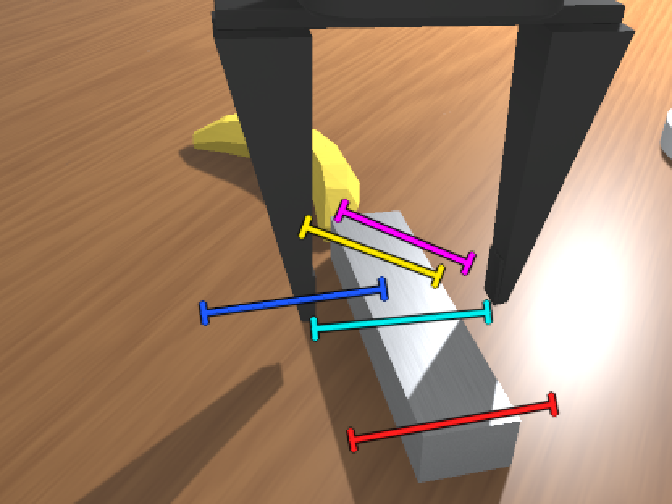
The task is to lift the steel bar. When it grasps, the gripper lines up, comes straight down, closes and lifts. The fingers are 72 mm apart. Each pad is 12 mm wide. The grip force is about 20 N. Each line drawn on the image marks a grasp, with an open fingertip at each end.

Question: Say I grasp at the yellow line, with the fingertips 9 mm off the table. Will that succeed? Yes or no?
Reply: No
